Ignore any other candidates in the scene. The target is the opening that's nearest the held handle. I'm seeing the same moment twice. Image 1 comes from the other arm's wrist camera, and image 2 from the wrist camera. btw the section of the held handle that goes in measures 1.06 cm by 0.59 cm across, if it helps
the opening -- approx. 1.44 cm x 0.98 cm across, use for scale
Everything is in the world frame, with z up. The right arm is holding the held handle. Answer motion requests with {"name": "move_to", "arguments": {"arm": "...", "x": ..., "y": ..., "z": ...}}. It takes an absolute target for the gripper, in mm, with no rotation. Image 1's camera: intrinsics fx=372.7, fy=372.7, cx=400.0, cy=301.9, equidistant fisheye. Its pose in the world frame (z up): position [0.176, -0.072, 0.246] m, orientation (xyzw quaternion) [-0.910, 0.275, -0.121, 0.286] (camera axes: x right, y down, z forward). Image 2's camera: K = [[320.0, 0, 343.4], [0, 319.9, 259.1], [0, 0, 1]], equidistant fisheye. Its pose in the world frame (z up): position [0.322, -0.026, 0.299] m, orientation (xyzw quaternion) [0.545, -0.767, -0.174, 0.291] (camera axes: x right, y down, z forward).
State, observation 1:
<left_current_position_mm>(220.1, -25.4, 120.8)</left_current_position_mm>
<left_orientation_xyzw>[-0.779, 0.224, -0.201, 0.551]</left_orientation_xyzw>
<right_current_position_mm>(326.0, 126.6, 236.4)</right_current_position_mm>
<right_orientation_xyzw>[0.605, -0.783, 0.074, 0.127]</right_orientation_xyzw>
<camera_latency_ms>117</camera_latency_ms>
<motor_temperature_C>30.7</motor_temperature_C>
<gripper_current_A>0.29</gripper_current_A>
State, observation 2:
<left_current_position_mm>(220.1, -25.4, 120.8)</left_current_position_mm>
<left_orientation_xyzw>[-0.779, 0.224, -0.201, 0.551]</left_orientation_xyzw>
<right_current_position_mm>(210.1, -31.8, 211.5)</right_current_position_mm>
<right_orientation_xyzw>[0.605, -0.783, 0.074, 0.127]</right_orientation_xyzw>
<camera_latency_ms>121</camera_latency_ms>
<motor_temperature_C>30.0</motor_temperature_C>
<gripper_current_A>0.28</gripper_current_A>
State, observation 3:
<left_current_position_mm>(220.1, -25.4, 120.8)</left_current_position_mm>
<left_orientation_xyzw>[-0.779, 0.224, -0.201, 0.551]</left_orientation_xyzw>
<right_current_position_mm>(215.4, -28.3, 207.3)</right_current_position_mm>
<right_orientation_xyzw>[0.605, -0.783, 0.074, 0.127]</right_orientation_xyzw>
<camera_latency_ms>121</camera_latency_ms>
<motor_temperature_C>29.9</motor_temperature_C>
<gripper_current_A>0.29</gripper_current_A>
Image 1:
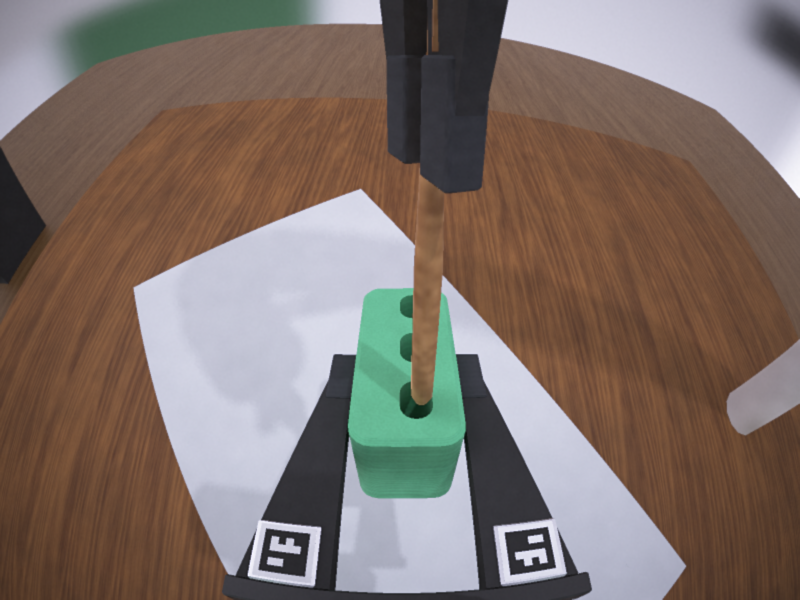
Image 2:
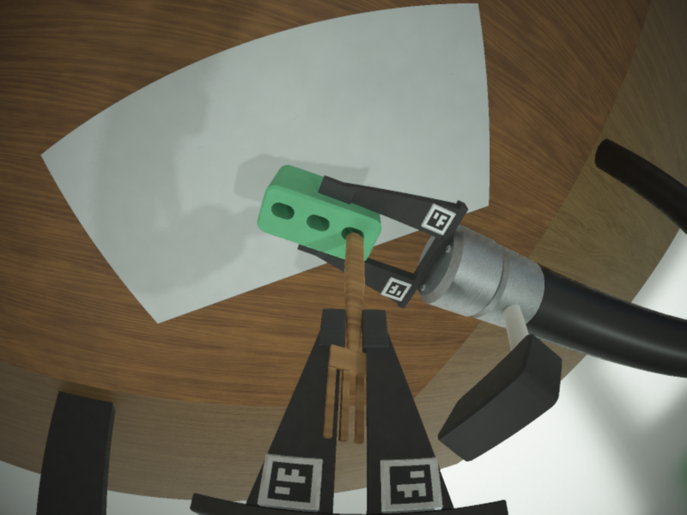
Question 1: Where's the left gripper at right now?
(220.1, -25.4, 120.8)
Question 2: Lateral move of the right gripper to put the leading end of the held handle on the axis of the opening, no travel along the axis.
{"name": "move_to", "arguments": {"arm": "right", "x": 214.8, "y": -26.8, "z": 207.0}}
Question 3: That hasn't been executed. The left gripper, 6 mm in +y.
{"name": "move_to", "arguments": {"arm": "left", "x": 220.1, "y": -19.4, "z": 120.8}}
